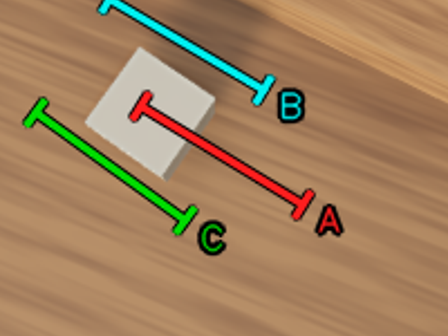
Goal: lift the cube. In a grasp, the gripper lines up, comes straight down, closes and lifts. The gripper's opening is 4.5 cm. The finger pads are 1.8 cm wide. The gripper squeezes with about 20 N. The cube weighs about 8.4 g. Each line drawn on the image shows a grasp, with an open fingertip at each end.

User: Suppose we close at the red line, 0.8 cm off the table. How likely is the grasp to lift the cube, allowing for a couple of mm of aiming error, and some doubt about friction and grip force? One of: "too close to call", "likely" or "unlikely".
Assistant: unlikely
